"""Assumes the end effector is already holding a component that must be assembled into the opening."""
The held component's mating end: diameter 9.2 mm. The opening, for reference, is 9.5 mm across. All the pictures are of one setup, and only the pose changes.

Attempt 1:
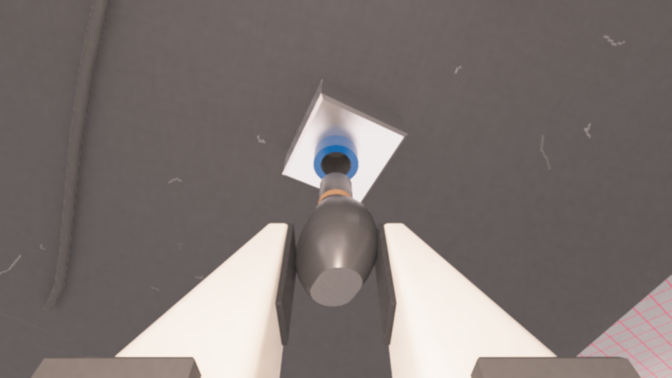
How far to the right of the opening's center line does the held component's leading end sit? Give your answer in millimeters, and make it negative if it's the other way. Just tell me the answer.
0.0

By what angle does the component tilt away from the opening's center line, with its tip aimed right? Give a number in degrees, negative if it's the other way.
0

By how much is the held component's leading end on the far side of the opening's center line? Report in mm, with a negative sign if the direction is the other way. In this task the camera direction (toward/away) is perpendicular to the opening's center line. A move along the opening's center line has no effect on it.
0.0
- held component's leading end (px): [336, 185]
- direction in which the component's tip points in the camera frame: [0.00, -0.58, 0.82]
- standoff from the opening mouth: 10.9 mm

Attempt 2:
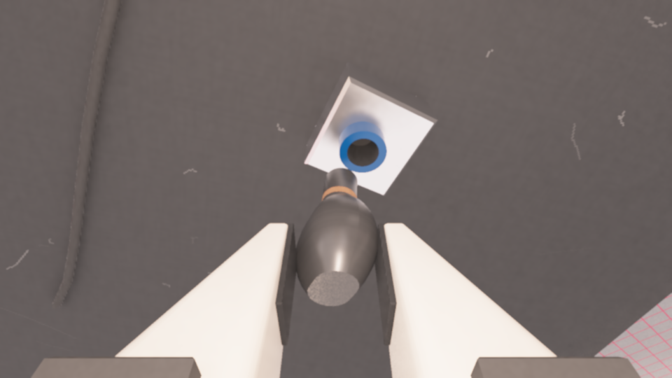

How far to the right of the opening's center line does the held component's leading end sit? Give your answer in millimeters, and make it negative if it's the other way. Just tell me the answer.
-6.8

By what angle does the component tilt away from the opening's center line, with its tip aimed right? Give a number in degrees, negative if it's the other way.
4

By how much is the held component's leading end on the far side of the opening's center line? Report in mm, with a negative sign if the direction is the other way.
3.4
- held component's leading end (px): [341, 180]
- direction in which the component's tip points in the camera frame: [0.06, -0.63, 0.77]
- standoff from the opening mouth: 8.5 mm

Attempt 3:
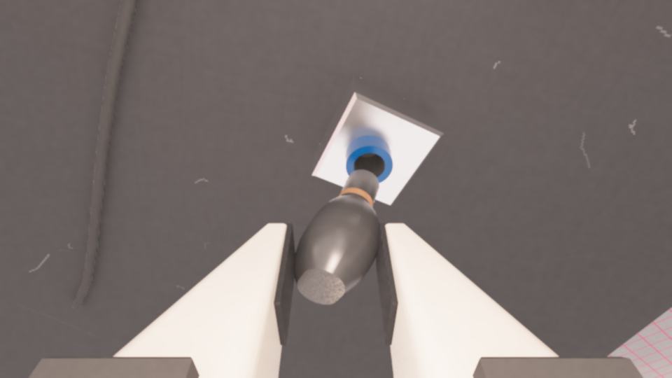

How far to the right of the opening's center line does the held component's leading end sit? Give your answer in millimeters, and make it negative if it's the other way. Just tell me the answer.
-2.0

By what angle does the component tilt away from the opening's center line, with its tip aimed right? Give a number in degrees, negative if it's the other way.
16

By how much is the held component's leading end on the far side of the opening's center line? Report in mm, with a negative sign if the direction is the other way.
-0.5
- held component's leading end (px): [363, 182]
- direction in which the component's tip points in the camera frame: [0.30, -0.60, 0.74]
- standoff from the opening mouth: 8.7 mm

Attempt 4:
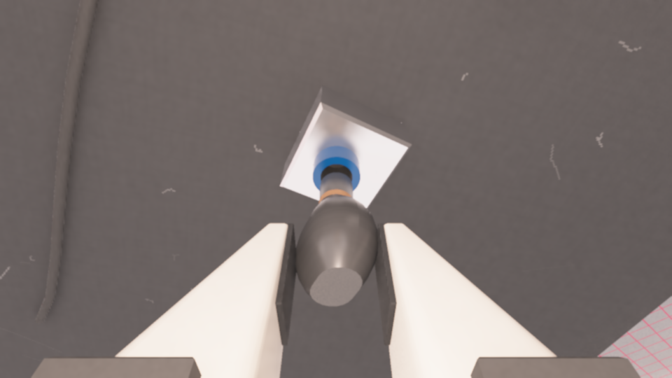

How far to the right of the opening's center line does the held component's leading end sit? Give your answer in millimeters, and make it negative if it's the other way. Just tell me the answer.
0.0

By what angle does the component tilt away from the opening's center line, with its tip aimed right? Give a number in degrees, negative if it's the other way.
0

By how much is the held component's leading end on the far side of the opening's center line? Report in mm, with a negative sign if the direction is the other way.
0.0
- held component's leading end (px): [336, 185]
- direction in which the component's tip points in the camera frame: [0.00, -0.58, 0.82]
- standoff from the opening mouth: 3.9 mm

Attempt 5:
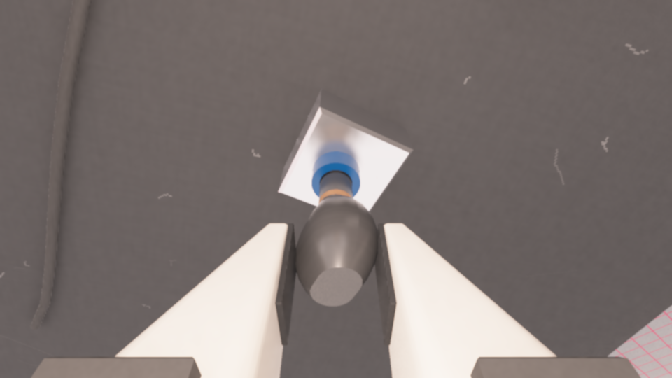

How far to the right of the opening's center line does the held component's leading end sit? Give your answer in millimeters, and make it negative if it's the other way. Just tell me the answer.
0.0

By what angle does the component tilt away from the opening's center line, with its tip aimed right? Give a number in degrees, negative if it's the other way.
0

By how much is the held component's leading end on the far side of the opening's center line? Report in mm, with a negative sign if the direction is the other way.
0.0
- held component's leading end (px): [336, 185]
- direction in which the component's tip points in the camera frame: [0.00, -0.58, 0.82]
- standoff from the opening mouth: 0.7 mm

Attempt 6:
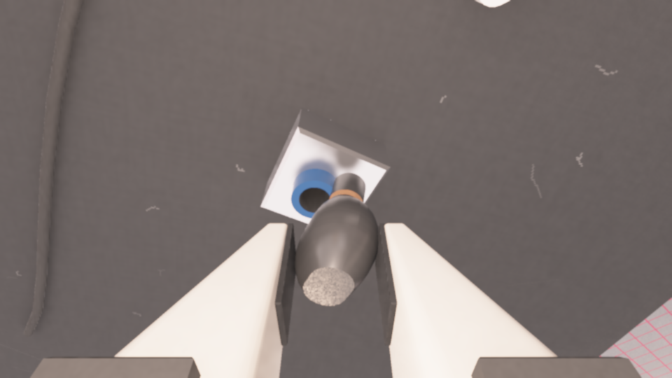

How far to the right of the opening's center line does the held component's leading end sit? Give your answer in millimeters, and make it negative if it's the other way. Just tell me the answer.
10.1

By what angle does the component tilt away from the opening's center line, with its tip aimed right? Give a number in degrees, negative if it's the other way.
9

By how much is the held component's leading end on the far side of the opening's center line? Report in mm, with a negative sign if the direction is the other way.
-6.2
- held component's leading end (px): [349, 185]
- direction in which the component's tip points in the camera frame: [0.15, -0.58, 0.80]
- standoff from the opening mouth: 0.8 mm

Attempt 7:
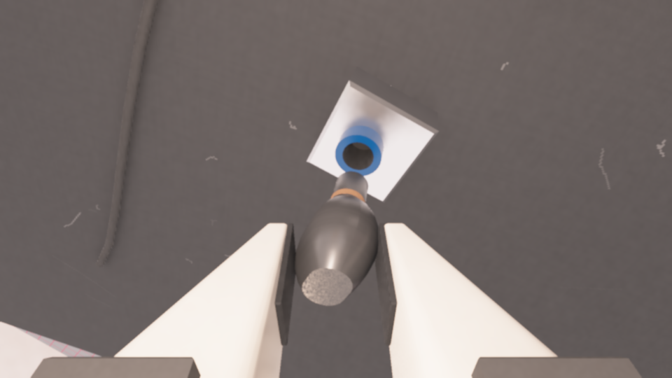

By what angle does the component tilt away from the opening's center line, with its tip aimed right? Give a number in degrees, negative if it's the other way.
-2

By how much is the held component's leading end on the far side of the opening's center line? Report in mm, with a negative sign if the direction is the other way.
3.6
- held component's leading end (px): [352, 184]
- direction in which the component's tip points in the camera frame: [0.18, -0.59, 0.79]
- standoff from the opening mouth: 9.6 mm
